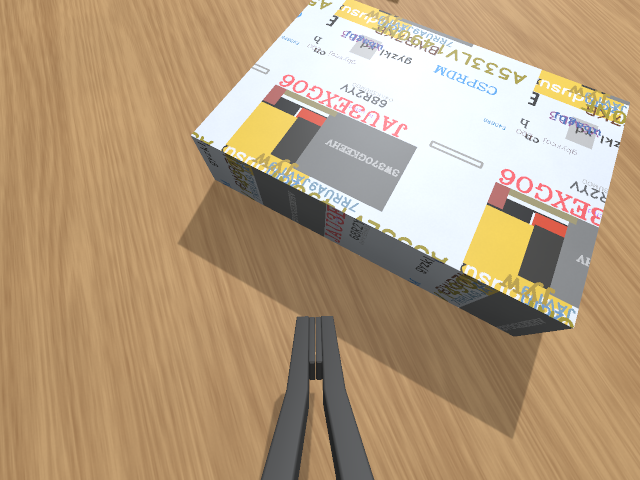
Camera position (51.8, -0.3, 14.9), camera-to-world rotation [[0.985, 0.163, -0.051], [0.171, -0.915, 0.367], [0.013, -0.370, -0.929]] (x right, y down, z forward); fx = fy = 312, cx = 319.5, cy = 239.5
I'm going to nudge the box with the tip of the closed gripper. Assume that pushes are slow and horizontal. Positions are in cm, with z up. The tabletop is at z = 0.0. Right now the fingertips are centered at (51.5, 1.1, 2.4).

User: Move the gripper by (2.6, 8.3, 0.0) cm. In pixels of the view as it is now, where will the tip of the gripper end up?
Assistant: (398, 159)

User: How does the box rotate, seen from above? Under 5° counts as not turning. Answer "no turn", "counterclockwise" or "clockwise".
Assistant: no turn
